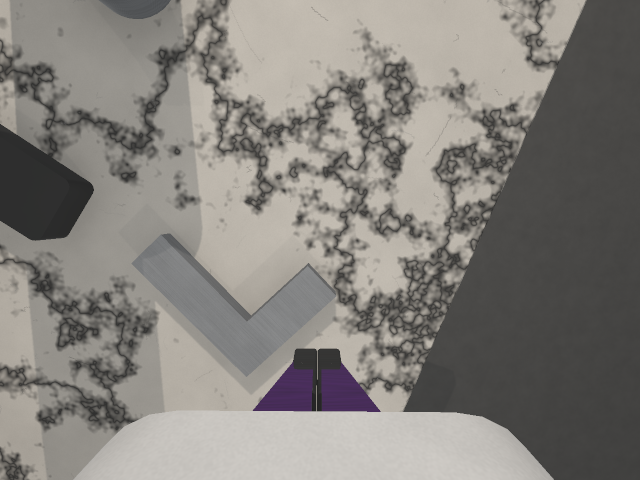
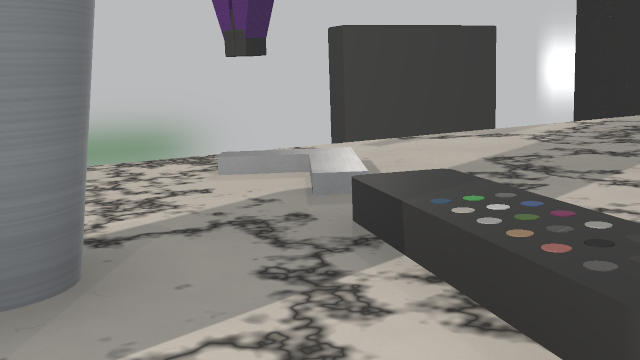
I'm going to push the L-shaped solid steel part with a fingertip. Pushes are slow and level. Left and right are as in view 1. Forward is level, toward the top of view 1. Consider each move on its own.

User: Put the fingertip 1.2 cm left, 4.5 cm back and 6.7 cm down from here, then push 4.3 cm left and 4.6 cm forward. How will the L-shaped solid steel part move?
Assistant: It slides along with almost no turn.

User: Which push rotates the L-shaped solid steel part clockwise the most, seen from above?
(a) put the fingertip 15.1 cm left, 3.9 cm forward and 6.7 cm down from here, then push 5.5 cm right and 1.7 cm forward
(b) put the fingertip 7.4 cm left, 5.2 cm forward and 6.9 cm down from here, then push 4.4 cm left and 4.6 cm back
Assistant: (a)

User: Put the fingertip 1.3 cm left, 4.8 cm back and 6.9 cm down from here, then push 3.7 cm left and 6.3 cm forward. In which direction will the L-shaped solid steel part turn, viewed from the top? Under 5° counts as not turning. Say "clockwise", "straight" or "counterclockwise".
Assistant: counterclockwise

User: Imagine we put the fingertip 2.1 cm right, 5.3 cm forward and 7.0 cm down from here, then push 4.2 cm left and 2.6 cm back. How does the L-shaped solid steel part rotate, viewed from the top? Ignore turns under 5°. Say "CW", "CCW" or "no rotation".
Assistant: no rotation

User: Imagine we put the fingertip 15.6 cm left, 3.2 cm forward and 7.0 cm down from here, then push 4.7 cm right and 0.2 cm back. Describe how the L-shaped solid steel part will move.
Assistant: It slides, and turns clockwise by about 10° (seen from above).

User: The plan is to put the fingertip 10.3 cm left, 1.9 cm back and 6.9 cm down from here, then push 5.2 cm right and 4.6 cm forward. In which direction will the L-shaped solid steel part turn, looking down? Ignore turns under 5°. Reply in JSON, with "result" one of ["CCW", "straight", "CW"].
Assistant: {"result": "CW"}

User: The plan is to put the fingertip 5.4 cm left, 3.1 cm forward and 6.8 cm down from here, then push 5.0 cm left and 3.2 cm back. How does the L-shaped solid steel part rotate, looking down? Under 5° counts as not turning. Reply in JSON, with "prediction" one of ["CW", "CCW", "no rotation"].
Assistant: {"prediction": "CCW"}

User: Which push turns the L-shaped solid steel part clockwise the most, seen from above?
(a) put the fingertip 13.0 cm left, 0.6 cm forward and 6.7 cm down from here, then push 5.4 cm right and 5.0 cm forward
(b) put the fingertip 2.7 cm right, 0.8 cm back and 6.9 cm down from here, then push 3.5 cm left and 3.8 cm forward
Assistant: (a)

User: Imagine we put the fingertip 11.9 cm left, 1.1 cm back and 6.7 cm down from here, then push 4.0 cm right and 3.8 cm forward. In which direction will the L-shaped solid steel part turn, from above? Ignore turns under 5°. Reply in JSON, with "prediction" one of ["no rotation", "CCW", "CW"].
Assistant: {"prediction": "CW"}

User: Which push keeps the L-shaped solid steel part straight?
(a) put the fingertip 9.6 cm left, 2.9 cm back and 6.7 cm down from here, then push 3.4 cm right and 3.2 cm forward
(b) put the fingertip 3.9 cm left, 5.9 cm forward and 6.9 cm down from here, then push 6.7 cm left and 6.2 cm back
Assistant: (a)
